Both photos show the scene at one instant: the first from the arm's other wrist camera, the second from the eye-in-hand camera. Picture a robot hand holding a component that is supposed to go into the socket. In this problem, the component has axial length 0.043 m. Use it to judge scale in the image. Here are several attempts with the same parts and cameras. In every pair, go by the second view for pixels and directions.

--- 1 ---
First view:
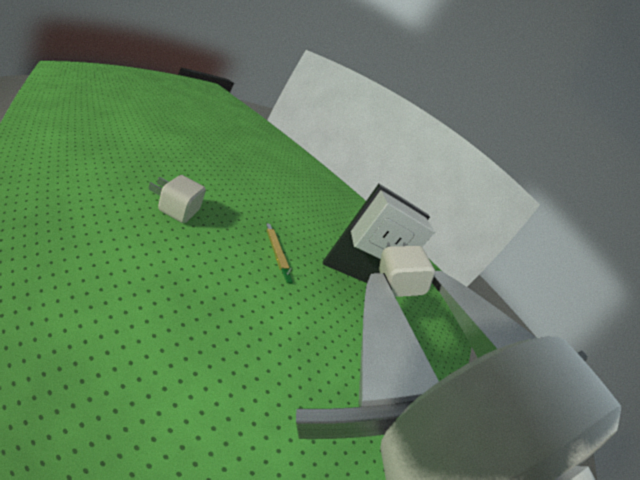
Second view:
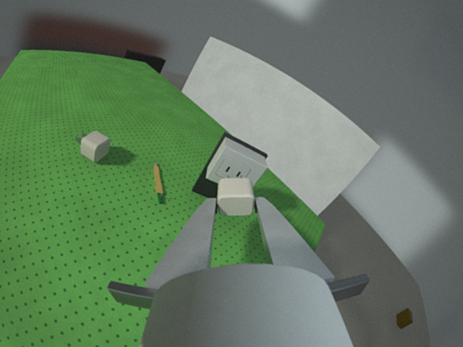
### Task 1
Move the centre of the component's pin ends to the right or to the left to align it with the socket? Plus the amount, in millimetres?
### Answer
left, 1.3 mm

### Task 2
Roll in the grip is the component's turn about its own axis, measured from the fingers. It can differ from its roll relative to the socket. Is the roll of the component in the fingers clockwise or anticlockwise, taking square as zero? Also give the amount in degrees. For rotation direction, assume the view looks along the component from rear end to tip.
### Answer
0°

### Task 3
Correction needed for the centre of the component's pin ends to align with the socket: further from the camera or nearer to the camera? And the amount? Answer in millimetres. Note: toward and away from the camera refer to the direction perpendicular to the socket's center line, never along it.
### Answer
nearer, 2.3 mm

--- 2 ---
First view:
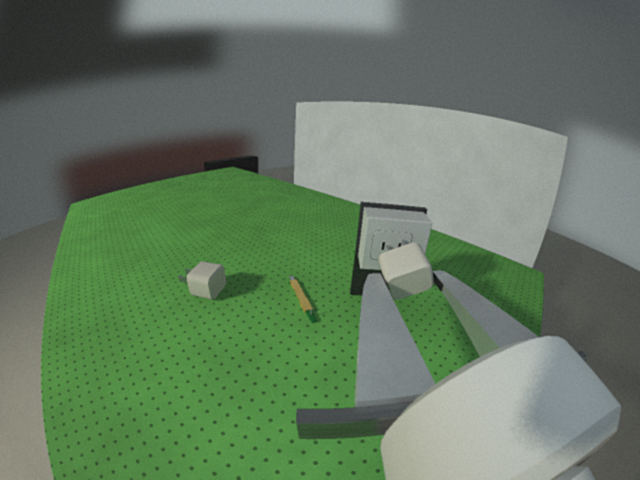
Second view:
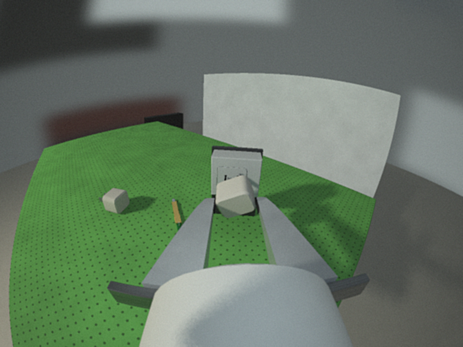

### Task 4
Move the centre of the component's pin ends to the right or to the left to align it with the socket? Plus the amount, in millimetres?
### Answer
left, 2.9 mm

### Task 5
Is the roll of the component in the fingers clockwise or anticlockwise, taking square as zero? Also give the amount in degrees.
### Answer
anticlockwise, 22°

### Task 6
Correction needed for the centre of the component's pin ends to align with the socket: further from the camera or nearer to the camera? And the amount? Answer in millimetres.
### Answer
further, 1.7 mm

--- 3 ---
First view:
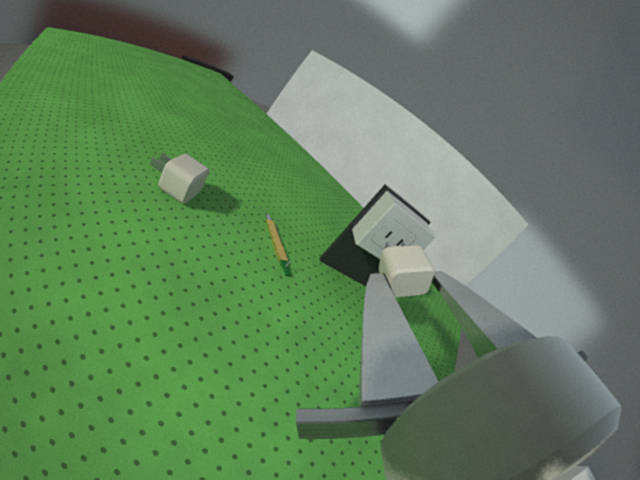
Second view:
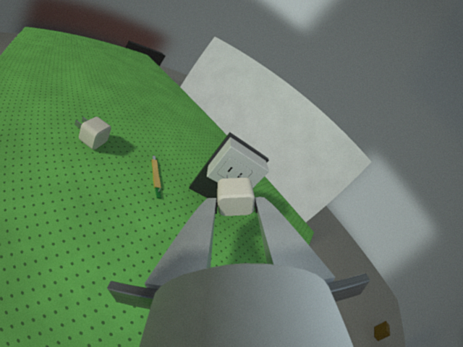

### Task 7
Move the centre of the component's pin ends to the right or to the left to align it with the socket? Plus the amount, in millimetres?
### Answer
right, 1.9 mm

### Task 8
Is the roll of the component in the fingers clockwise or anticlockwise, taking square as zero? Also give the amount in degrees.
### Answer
0°

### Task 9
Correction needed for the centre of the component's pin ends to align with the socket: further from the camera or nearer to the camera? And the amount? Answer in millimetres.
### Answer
nearer, 0.9 mm

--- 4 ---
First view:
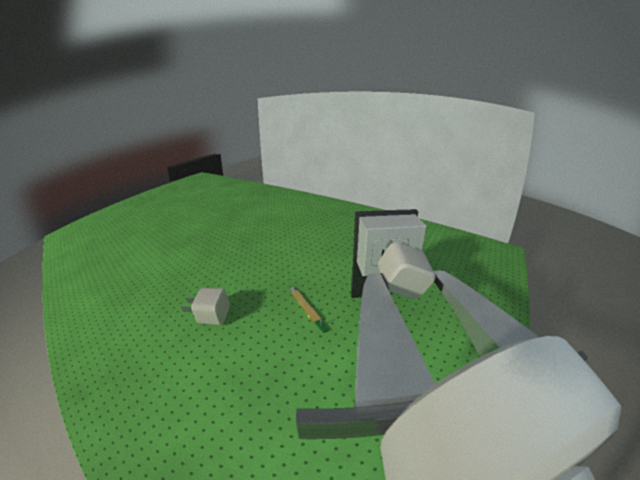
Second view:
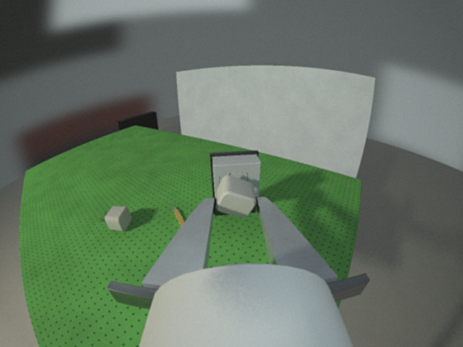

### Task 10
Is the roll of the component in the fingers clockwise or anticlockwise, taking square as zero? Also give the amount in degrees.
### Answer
clockwise, 24°

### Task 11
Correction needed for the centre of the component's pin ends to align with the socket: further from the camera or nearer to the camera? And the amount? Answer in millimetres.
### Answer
further, 11.0 mm

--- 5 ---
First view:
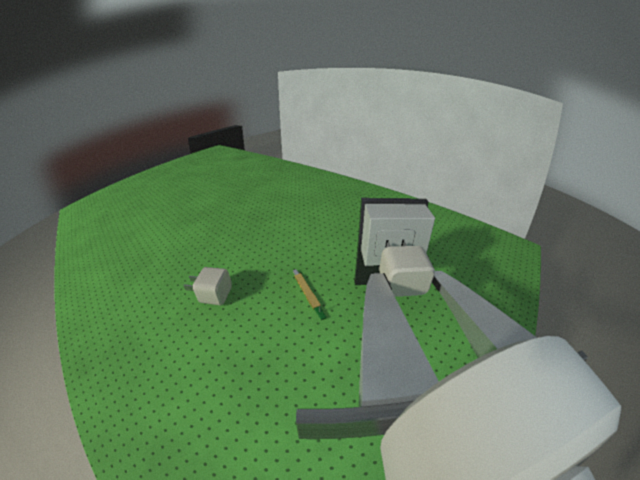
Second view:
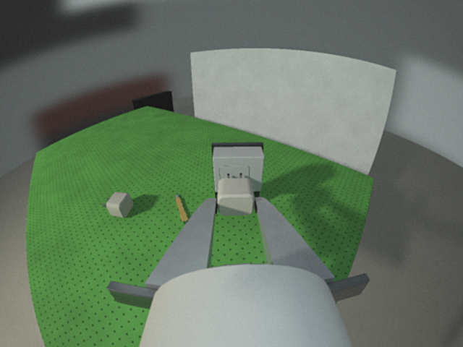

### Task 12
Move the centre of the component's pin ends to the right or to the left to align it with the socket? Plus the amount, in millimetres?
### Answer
0.0 mm

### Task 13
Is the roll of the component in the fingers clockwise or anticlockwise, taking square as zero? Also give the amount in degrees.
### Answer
0°

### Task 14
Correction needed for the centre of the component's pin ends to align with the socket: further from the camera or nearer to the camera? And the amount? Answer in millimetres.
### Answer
0.0 mm

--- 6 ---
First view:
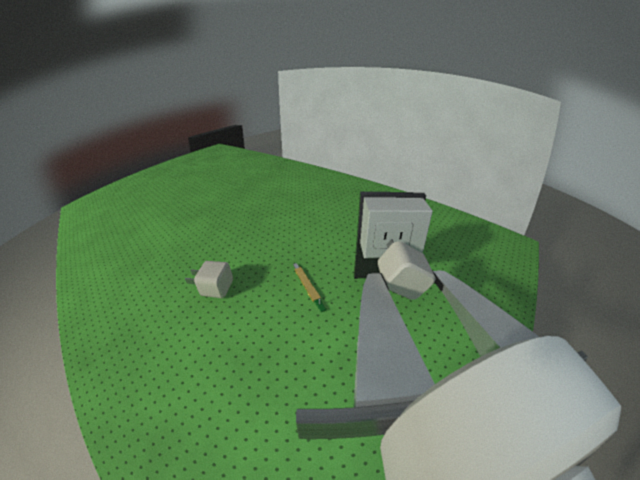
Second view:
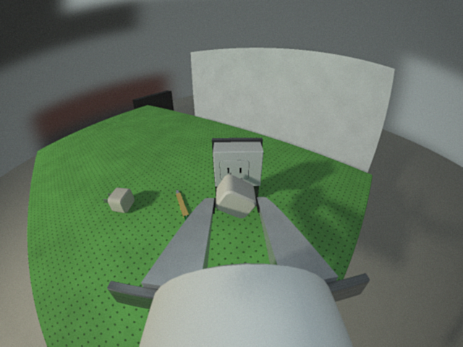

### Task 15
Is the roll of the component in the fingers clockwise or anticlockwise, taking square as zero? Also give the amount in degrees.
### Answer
clockwise, 31°

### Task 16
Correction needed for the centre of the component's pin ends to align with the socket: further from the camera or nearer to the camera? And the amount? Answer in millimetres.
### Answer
nearer, 2.4 mm
